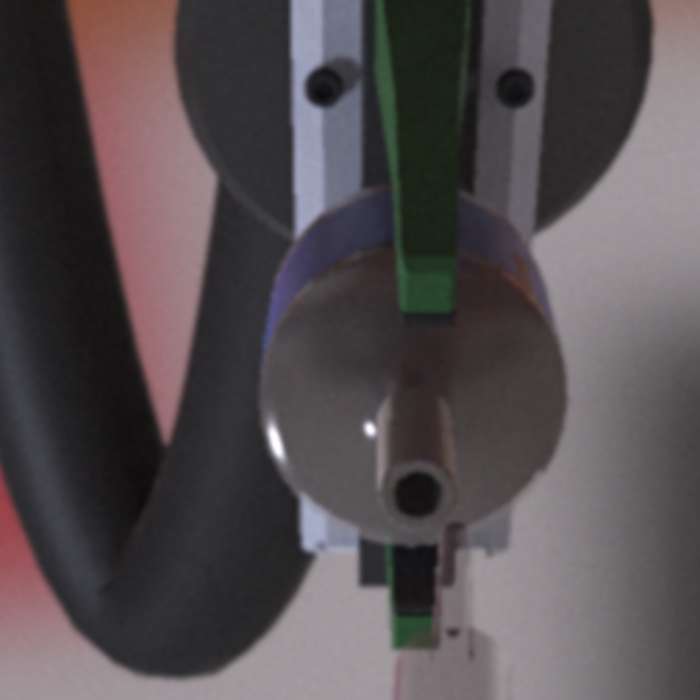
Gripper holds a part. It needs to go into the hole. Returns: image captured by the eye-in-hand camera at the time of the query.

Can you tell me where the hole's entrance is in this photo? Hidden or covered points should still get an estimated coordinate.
(417, 495)
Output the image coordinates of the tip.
(455, 535)
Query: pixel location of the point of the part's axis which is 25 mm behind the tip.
(452, 680)
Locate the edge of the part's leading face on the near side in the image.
(454, 521)
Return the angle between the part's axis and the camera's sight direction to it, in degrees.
29°
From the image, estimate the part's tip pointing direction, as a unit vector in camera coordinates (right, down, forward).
[0.06, -0.61, 0.79]
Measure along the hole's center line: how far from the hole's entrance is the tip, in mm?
20.9 mm
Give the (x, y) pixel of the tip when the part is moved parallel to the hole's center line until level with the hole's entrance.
(448, 454)
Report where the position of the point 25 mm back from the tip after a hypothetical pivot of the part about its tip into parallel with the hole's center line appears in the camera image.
(465, 653)
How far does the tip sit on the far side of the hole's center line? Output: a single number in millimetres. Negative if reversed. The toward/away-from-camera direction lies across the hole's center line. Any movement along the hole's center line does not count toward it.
-4.2
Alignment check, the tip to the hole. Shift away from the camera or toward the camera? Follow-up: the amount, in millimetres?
away, 4.2 mm
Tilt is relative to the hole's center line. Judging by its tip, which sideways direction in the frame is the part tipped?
Right
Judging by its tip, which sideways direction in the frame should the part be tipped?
Left
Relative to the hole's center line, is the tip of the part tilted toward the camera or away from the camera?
toward
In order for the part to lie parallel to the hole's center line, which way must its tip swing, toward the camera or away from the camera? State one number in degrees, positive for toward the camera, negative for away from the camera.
-6
